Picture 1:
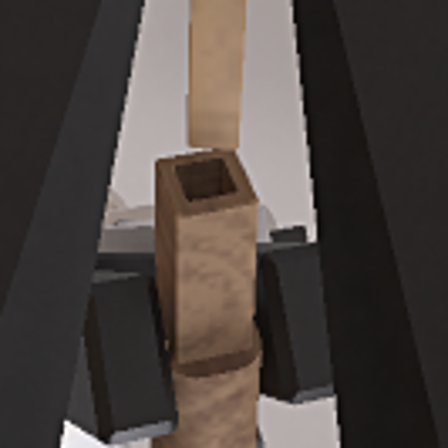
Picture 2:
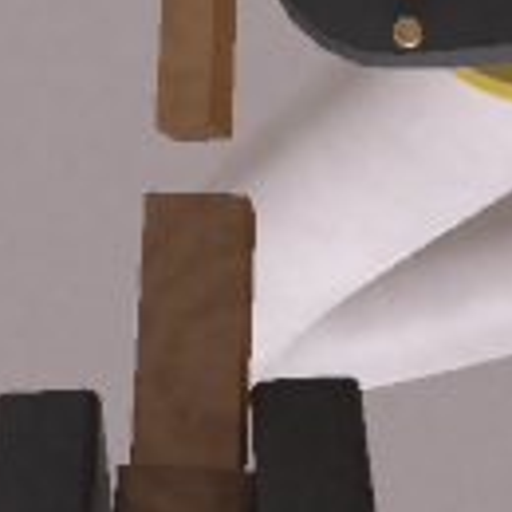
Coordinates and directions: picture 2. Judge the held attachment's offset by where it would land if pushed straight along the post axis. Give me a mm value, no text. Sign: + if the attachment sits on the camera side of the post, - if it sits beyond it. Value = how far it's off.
-0.8

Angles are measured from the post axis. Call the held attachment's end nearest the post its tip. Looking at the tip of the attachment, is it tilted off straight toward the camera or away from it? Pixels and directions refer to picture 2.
Toward

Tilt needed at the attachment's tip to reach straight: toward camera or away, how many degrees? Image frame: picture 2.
Away, 2°

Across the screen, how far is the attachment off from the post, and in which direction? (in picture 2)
1.1 mm to the right

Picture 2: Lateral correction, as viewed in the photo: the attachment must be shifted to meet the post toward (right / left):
Left
